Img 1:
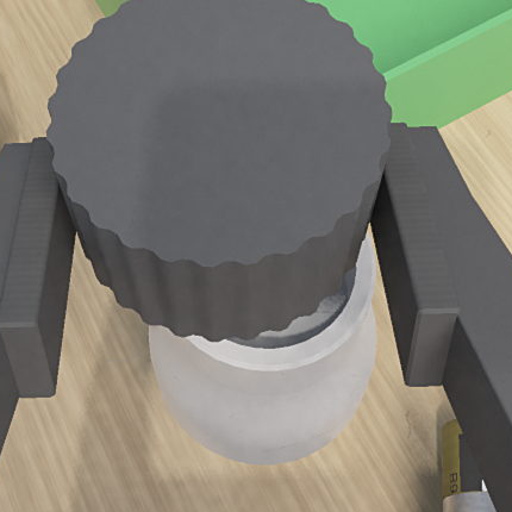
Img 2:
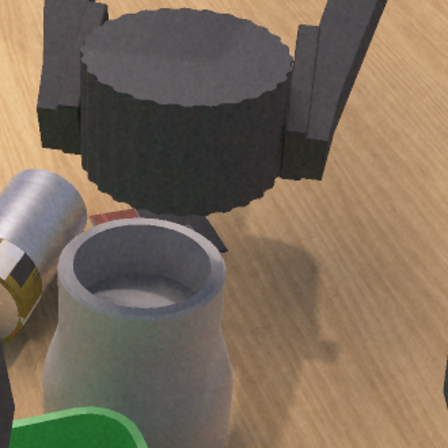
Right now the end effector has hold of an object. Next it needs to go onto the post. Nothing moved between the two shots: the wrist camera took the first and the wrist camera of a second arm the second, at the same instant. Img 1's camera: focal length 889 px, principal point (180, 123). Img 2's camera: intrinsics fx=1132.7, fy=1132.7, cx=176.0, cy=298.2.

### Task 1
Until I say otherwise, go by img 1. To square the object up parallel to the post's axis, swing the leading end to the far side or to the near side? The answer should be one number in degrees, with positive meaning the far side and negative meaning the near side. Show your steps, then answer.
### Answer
If it were straight, the object would be seen about 28° from end-on
It's seen about 28° from end-on
Its upper end leans 28 - 28 = 0°
=> 0

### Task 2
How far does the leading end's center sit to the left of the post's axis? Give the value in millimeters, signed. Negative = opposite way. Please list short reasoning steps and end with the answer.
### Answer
Leading end at (221, 201), post at (264, 260)
Gap along the axis ≈ 33.8 mm
Pushed straight on, it lands at (224, 275)
Its miss has a component of 40.5 px left
Scale that way ≈ 4.69 px/mm
Offset = 40.5 / 4.69 = 8.6 mm
=> 8.6

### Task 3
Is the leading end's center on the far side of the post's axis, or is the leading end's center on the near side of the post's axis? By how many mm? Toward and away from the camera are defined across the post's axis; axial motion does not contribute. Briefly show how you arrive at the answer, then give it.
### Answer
Img 1: leading end at (221, 201), post at (264, 260)
Img 2: leading end at (180, 159), post at (142, 264)
Let g be the gap along the axis, d the offset away from img 1's camera, and s the offset to the right in img 1
s ≈ -8.6 mm
In img 1 it looks 10.1 mm out along the axis: 0.41 g + 0.91 d + 0.05 s = 10.1
In img 2 it looks 28.0 mm out along the axis: 0.8 g - 0.59 d + 0.12 s = 28.0
Solving: g = 33.6 mm, d = -3.6 mm
=> 3.6 mm to the near side

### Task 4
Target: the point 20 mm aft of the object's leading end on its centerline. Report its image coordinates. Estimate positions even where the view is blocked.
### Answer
(218, 143)

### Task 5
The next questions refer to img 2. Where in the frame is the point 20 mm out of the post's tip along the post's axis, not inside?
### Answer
(144, 205)

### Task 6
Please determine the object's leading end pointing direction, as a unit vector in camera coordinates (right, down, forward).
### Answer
[-0.05, 0.78, 0.63]

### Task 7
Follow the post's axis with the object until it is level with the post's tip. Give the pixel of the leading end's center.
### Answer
(174, 261)

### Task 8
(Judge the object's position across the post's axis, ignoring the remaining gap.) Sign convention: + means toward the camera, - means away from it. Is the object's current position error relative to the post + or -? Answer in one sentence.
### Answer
The error is -.
